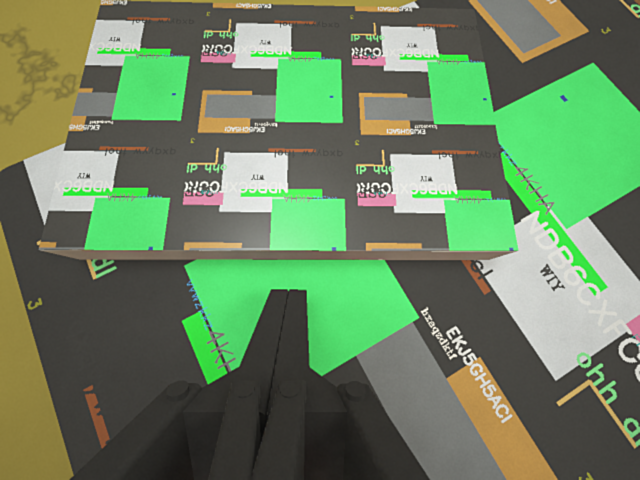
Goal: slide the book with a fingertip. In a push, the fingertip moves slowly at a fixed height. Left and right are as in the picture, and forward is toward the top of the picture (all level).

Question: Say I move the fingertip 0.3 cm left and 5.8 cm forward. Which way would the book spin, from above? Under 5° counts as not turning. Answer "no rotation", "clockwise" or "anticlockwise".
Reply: no rotation
